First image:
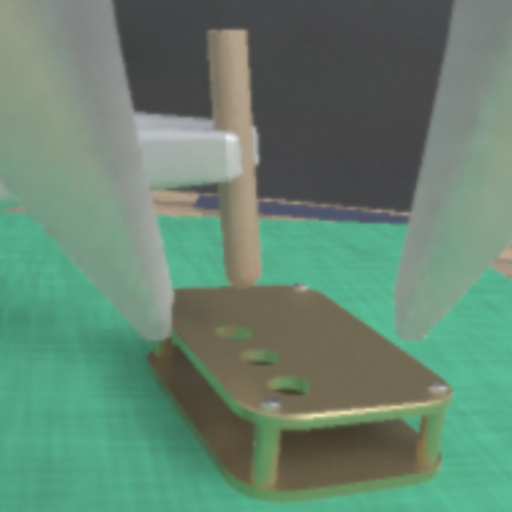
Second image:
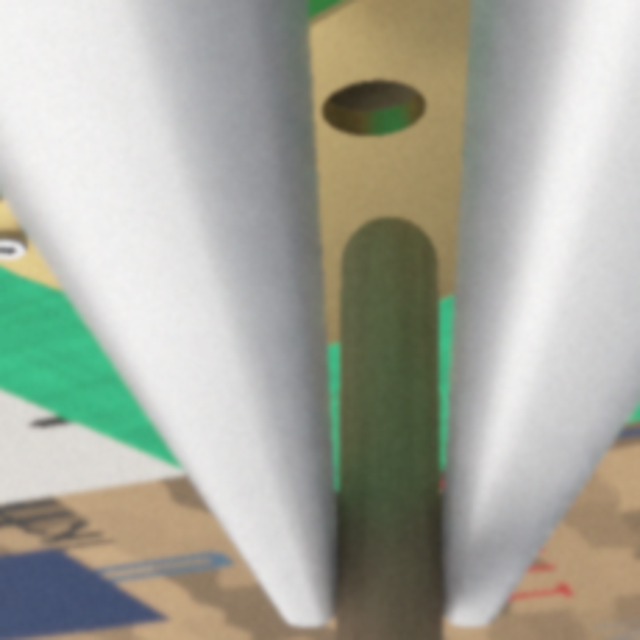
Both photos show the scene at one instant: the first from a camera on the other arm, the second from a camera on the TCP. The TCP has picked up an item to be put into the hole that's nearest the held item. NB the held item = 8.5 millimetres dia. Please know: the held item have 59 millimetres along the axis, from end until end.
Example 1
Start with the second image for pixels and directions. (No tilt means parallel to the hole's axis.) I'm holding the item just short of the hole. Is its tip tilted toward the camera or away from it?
Away from the camera.
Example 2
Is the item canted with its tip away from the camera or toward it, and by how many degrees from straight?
Tip away from the camera, 8°
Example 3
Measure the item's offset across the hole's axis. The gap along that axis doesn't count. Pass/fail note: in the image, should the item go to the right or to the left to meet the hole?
To the left
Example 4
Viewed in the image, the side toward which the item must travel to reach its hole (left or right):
Left
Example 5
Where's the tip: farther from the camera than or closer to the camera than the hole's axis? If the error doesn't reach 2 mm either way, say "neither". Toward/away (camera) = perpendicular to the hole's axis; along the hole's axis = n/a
neither
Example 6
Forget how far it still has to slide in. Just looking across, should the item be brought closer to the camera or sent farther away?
closer
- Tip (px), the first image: [244, 287]
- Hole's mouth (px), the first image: [235, 332]
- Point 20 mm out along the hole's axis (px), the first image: [241, 249]
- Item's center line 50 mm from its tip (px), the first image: [229, 69]
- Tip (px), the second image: [389, 226]
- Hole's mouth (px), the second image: [374, 109]
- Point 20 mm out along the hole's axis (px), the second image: [389, 316]
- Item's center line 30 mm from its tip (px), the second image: [389, 537]
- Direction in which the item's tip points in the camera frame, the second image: [0.00, -0.91, 0.41]
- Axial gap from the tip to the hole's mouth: 11.0 mm
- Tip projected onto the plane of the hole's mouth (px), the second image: [381, 115]
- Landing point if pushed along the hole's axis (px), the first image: [240, 332]
